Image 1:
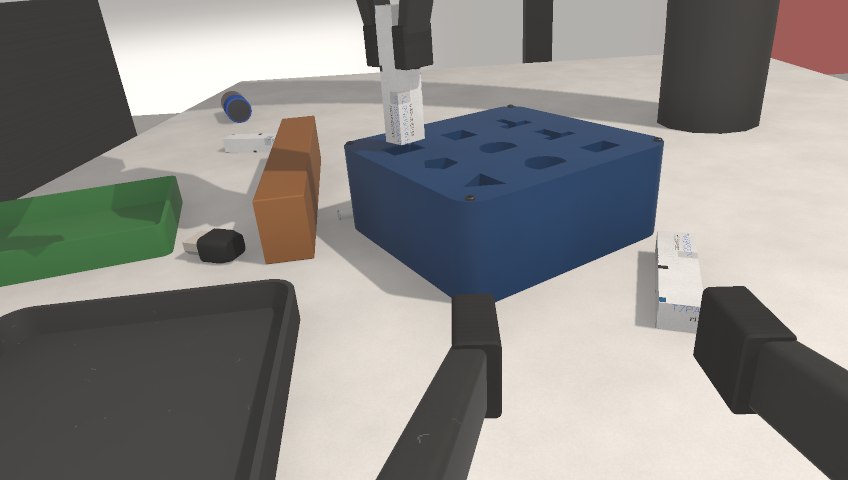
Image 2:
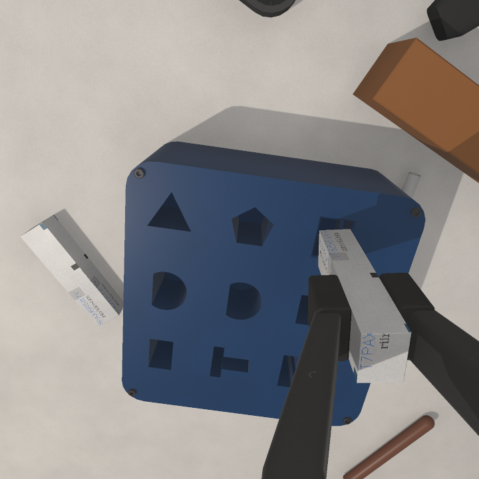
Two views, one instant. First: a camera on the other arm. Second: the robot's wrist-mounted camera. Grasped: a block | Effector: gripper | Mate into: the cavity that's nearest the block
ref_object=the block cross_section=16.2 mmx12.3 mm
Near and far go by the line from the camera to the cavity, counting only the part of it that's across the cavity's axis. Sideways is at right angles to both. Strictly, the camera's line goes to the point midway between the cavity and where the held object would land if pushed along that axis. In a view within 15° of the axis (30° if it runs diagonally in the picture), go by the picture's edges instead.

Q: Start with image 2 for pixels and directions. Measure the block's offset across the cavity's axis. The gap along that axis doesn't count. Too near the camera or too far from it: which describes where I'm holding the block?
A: Too far from it.

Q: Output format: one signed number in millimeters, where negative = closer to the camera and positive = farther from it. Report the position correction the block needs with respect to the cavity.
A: -1.6

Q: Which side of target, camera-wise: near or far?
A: Far.

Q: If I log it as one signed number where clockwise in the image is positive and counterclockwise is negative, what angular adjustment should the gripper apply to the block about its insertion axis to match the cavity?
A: 11°

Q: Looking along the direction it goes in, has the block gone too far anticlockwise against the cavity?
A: Yes

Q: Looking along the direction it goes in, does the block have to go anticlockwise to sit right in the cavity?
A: No

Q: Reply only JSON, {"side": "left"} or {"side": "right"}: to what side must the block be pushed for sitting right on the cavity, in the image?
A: {"side": "right"}

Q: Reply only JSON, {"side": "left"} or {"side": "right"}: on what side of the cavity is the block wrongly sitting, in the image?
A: {"side": "left"}

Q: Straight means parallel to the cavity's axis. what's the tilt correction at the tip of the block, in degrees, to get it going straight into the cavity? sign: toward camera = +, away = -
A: -2°

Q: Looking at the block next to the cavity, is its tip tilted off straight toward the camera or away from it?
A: Its tip is tilted off toward the camera.
